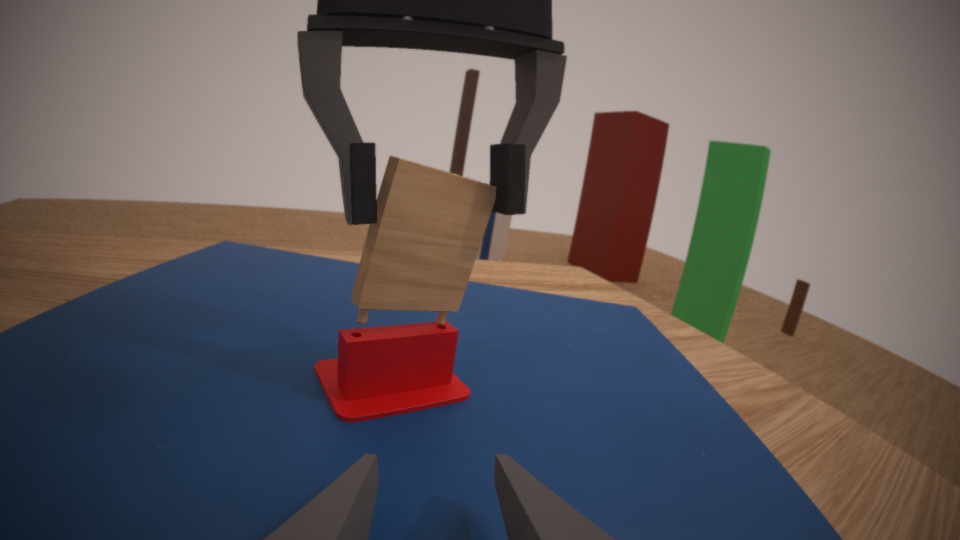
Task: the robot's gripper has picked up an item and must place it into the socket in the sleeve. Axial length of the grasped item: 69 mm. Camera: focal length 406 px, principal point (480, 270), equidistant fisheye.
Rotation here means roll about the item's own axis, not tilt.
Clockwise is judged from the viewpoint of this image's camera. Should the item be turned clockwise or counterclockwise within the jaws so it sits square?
Clockwise

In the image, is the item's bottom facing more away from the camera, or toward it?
Away
